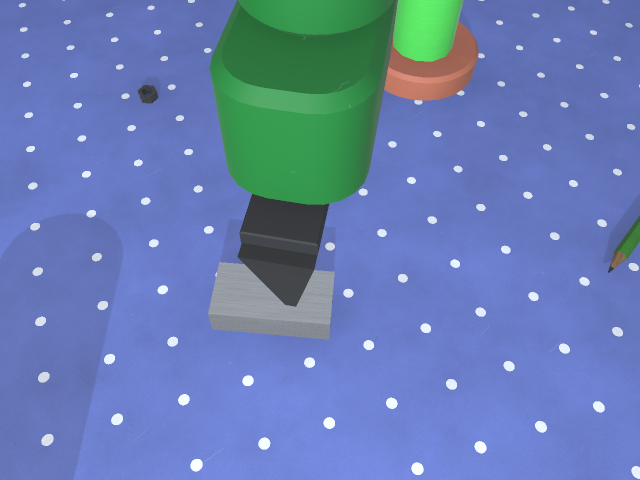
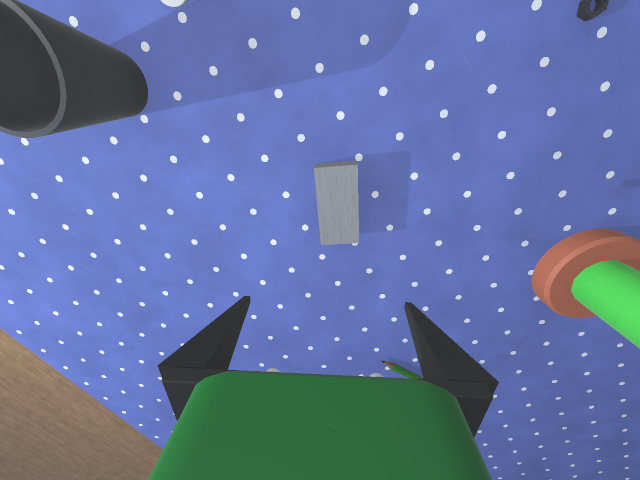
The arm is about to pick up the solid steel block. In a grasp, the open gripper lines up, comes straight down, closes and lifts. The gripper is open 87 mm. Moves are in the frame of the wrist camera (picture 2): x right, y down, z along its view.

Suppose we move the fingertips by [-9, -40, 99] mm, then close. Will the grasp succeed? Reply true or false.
false
